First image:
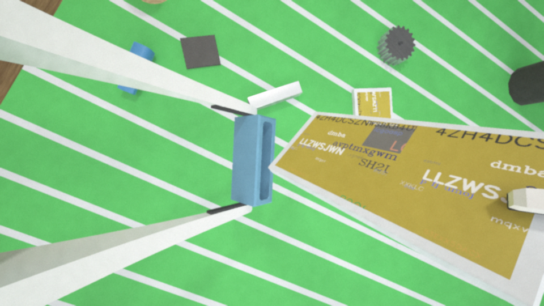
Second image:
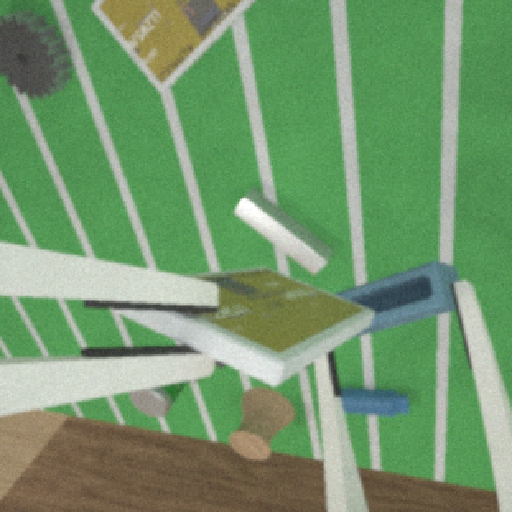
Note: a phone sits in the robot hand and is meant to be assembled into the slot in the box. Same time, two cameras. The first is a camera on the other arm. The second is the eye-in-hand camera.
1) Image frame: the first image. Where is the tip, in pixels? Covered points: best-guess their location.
x=294, y=141

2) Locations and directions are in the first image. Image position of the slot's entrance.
x=266, y=161

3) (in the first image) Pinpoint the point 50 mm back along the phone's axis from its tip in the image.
x=358, y=159

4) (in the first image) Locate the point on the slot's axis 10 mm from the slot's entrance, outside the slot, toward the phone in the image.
x=276, y=162

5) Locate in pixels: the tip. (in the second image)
x=315, y=295

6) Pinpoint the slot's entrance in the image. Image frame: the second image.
x=370, y=303

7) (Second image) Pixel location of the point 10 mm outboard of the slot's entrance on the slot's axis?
x=360, y=302

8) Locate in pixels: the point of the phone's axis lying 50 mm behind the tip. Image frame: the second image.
x=273, y=307

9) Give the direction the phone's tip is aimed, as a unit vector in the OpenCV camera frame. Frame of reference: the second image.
[0.35, -0.14, 0.93]

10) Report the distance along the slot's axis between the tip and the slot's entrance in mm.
19.6 mm

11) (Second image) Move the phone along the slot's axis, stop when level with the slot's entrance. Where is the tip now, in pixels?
x=337, y=297

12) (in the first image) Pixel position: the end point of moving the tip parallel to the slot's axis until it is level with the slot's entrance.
x=273, y=140

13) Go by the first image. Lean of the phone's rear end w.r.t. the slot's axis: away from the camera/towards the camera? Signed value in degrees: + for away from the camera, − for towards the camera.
-12

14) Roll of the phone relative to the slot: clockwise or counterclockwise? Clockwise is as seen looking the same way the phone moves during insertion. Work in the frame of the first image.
Clockwise

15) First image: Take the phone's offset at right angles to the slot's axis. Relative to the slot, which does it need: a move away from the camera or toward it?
toward

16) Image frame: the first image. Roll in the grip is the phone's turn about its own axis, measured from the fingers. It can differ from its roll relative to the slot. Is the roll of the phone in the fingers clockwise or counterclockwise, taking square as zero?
Clockwise

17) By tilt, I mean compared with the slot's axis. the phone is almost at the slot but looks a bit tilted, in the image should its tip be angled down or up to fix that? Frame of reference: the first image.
its tip should be angled down.

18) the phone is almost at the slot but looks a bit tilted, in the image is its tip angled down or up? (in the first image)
its tip is angled up.

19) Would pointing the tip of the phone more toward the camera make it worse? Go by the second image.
No

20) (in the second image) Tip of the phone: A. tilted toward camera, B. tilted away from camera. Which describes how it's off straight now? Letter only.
B
